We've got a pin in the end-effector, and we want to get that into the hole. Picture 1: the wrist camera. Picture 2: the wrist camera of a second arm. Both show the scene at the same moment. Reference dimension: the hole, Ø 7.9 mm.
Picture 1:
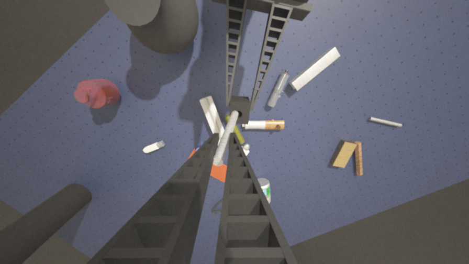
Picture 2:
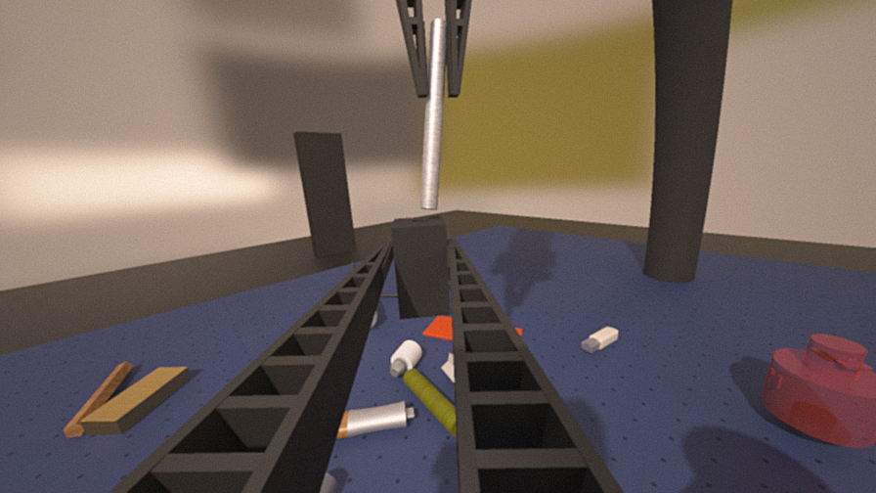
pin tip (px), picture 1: (235, 114)
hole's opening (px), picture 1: (238, 114)
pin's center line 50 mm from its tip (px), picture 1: (224, 141)
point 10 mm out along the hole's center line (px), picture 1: (238, 117)
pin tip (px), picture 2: (428, 208)
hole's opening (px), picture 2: (420, 220)
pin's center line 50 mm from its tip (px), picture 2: (435, 85)
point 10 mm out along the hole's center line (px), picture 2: (418, 196)
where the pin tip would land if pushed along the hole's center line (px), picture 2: (429, 220)
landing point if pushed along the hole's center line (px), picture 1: (235, 112)
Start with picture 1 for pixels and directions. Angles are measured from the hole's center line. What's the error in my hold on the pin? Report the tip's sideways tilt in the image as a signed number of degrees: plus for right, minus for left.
7.8°
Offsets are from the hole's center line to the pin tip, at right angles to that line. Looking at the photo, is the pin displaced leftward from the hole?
Yes
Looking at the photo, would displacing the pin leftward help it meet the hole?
No
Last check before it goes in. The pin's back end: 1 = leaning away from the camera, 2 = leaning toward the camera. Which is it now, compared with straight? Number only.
1
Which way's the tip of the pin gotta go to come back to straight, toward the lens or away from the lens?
Away
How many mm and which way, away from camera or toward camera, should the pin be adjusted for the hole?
2.0 mm away from the camera.
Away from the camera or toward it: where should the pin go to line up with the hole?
Away from it
